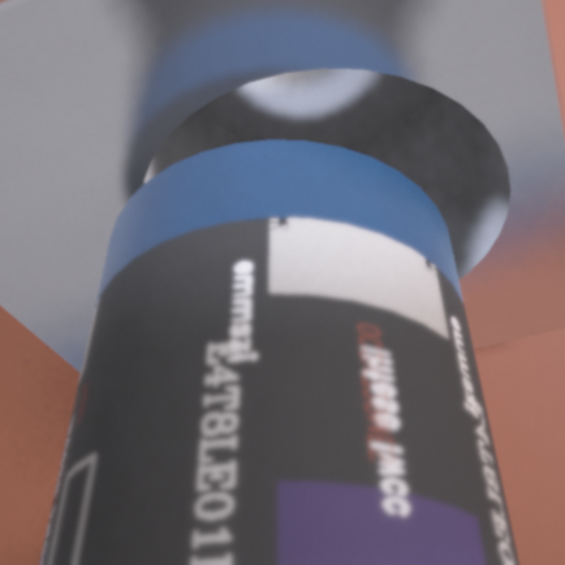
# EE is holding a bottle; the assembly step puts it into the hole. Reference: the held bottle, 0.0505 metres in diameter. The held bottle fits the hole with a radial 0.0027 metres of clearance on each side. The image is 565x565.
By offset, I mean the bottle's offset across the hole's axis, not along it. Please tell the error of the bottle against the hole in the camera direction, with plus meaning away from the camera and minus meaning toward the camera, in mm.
+2.3 mm

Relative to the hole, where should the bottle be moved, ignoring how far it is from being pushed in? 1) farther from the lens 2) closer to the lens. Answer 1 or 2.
2

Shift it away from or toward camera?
Toward

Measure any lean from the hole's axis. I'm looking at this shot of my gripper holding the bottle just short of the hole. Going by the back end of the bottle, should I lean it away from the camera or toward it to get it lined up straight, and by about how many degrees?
Away from the camera, 2°

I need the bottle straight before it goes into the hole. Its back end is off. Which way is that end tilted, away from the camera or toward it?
Toward the camera.

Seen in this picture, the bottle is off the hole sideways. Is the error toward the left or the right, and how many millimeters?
Toward the left, 7.0 mm
